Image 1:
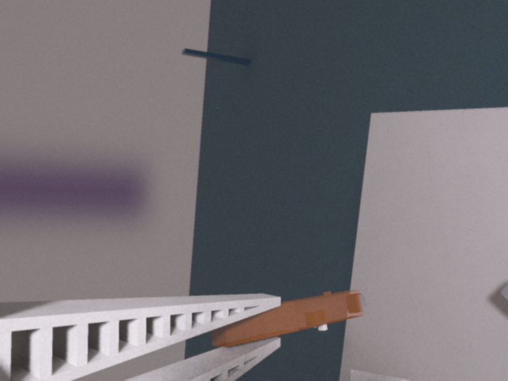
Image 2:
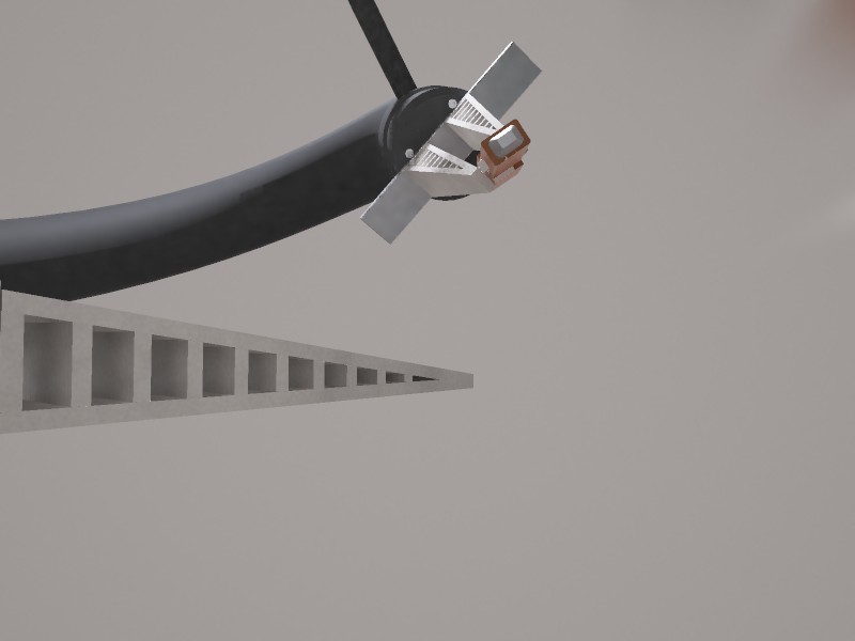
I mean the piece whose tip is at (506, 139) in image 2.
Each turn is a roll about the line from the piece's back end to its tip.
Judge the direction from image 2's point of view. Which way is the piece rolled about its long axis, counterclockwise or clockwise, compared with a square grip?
Clockwise
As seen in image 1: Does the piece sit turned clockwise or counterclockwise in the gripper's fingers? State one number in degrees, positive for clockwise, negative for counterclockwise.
-14.0
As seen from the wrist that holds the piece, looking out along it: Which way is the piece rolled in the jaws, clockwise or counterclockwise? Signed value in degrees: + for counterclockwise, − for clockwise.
14.0
